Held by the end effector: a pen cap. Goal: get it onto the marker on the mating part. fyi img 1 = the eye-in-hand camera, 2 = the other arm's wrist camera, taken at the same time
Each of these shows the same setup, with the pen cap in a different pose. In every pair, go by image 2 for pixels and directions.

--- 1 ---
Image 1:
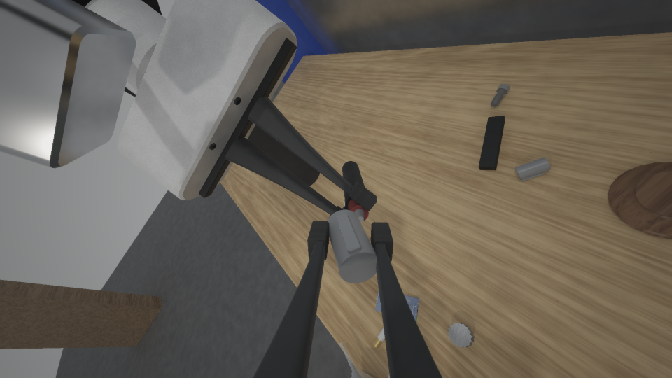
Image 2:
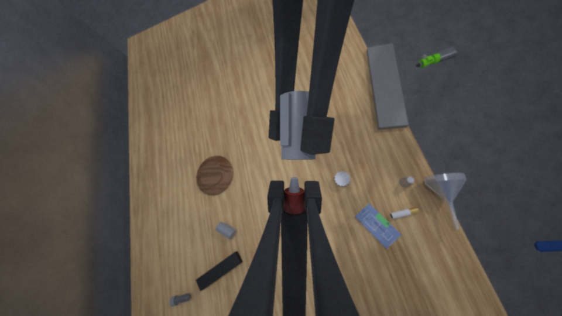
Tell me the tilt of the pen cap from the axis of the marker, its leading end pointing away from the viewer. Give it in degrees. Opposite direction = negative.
-14

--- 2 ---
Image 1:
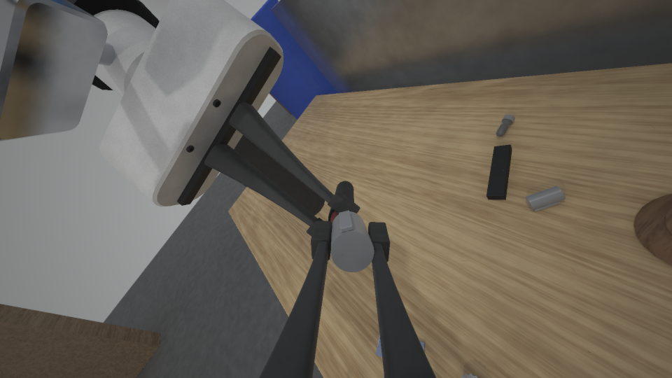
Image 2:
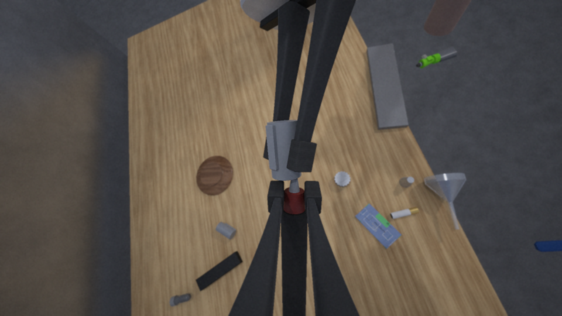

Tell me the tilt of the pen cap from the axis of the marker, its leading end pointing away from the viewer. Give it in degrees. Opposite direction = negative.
-2

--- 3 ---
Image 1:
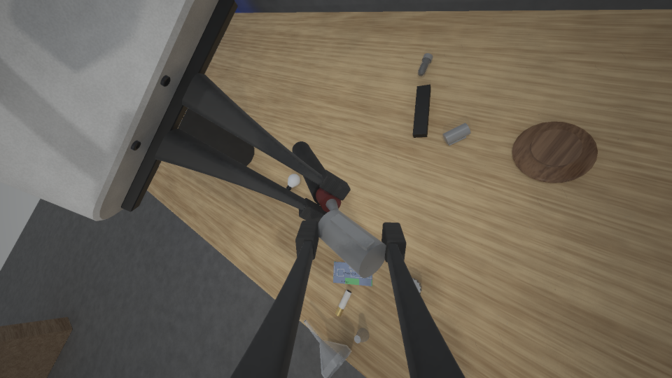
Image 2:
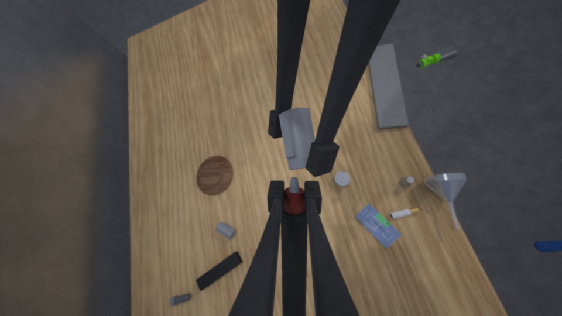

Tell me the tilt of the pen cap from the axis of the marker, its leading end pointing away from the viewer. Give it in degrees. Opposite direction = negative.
-19

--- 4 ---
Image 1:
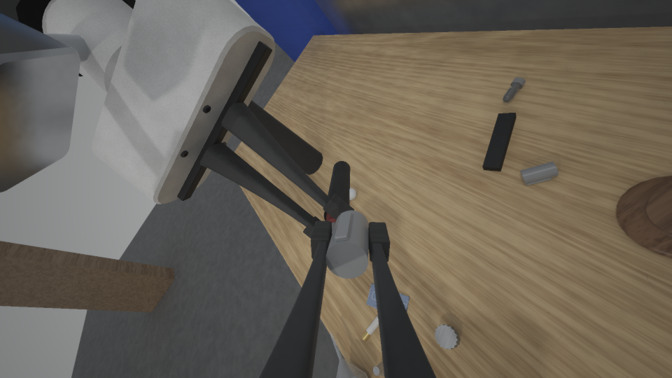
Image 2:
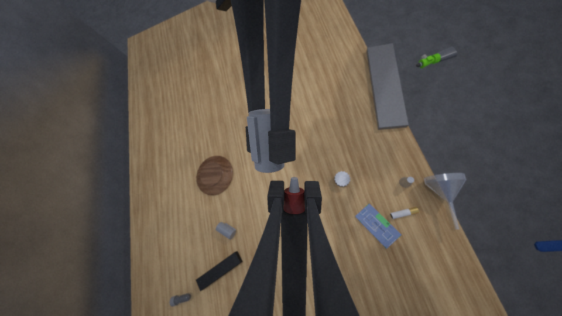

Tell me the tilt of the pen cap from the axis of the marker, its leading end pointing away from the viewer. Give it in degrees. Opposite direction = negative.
+7

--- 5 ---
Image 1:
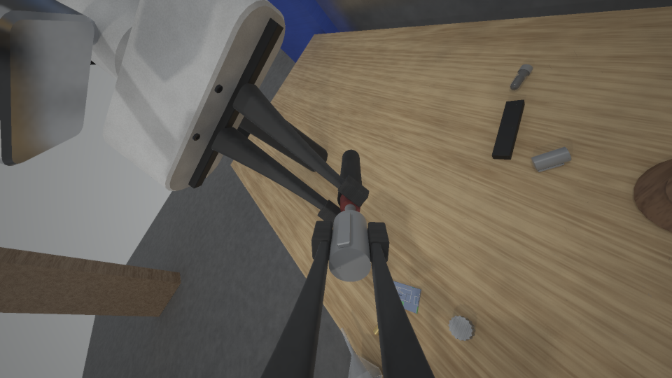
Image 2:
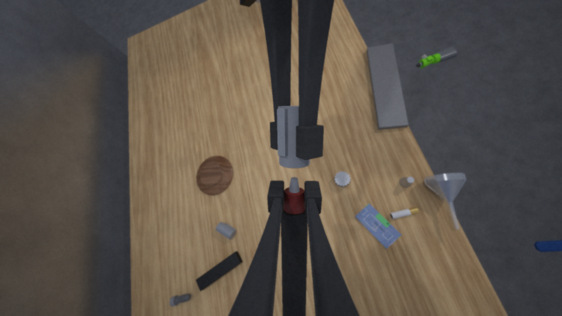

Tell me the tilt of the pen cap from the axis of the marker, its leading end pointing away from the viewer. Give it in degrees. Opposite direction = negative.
0
